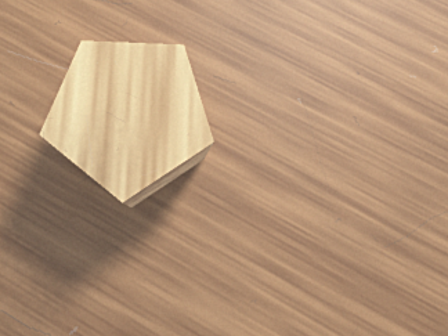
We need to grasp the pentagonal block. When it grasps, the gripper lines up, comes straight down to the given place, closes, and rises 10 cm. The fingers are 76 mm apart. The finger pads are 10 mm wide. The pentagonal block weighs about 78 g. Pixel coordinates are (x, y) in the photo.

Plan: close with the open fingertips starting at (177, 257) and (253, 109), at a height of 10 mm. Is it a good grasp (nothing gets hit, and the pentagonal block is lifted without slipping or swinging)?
No.
